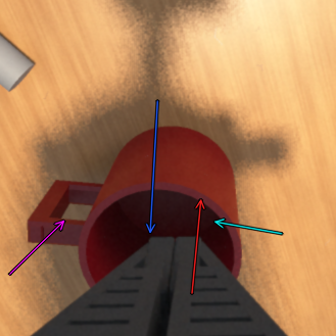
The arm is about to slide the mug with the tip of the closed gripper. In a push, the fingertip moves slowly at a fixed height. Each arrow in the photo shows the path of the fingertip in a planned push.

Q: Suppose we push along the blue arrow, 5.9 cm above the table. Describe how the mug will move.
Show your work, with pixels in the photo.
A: The push goes from (157, 100) to (150, 232).
In the photo, it goes mostly down.
The center of mass is at (157, 210). Projected to the push's height, it's at (153, 230).
The push's line passes through the center of mass.
Pushing down, through the center of mass, slides it with almost no turn.
Answer: It slides along with almost no turn.
